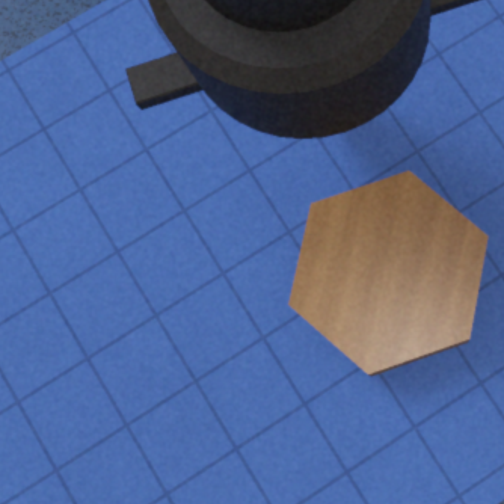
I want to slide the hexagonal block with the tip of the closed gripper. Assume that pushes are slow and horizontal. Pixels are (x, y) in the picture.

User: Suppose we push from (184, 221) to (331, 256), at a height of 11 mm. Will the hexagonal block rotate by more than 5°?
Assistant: No
